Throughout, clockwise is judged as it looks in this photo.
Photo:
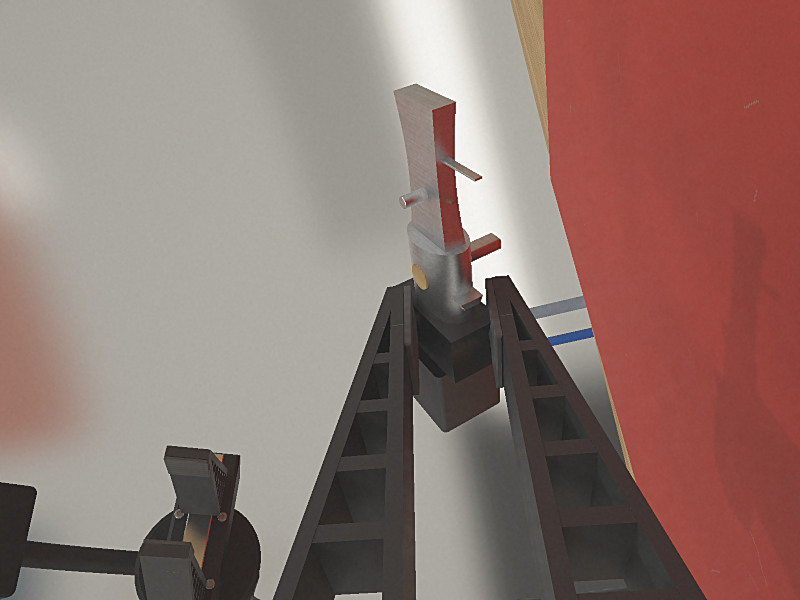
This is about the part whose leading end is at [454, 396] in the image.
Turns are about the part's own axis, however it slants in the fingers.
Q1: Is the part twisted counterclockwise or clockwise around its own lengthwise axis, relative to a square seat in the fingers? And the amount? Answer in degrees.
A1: Counterclockwise, 30 degrees
